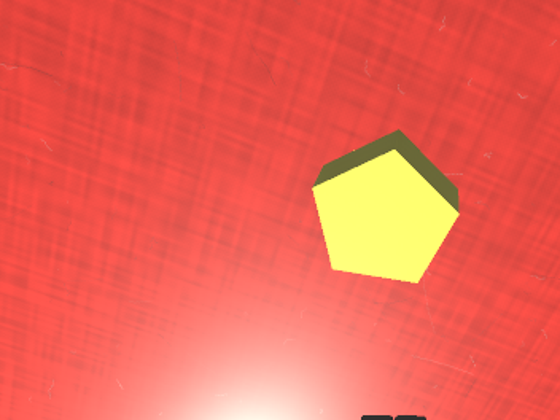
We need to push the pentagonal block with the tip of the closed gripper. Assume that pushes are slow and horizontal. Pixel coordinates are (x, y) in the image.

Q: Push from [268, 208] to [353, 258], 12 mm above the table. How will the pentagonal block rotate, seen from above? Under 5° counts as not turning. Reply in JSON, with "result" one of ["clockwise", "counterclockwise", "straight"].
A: {"result": "counterclockwise"}
